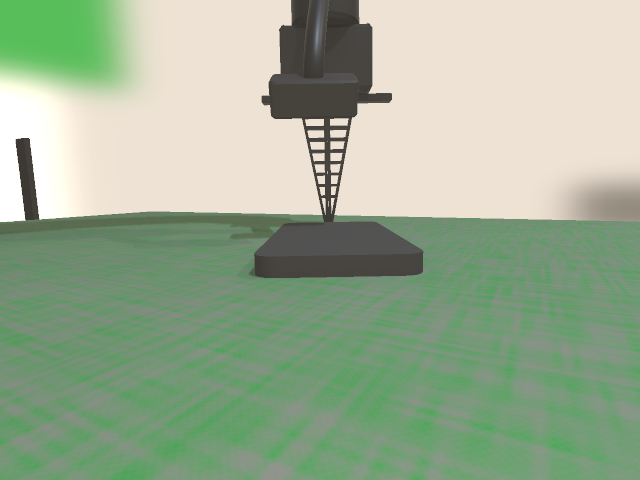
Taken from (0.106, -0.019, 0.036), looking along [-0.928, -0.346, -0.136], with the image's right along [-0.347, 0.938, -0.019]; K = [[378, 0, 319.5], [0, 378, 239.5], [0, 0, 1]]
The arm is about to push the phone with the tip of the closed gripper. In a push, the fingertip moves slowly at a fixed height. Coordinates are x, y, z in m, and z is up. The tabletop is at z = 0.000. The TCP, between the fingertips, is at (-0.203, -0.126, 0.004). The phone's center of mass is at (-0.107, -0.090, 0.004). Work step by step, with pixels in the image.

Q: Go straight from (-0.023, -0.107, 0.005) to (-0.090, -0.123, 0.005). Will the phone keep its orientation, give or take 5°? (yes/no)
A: Center of mass: (333, 240)
Path: (229, 267) to (271, 242)
Looking along the push, its line passes 0.035 m left of the center of mass.
The fingertip meets that side 83° from head-on, so it slides along it, and the force ends up near the center of mass.
Answer: yes
